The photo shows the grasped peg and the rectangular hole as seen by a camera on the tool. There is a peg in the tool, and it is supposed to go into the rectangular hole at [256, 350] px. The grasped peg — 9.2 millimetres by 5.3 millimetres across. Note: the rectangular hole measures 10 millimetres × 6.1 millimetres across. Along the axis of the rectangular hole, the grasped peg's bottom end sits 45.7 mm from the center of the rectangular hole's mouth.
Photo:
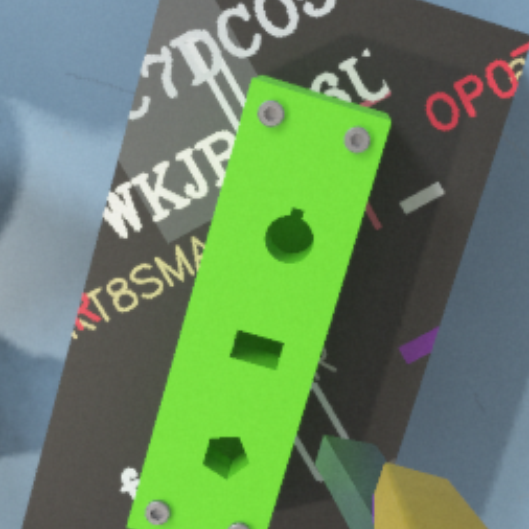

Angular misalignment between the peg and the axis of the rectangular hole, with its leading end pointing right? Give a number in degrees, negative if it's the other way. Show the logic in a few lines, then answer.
Leading end at [345, 454]
10 mm back along its center line: [360, 478]
If it were straight, that would be at [344, 476]
The difference has a component of 15.6 px right
At about 6.29 px/mm, that's 15.6 / 6.29 = 2.5 mm
Its rear end leans asin(2.5 / 10) = 14° that way, so its leading end points left
Answer: -14

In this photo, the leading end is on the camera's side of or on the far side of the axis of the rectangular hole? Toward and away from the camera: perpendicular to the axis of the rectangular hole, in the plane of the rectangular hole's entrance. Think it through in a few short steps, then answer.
Leading end at [345, 454], rectangular hole at [256, 350]
Gap along the axis ≈ 45.7 mm
Pushed straight in, it lands at [347, 375]
Its miss has a component of 10.3 px away from the camera
Scale that way ≈ 4.66 px/mm
Offset = 10.3 / 4.66 = 2.2 mm
Answer: far side
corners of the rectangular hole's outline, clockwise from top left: [237, 329], [284, 342], [276, 370], [229, 357]
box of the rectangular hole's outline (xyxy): [229, 329, 284, 370]
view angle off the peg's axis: 27°
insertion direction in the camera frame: [-0.04, -0.20, 0.98]
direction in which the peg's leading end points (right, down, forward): [-0.28, -0.23, 0.93]
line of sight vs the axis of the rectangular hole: 16°
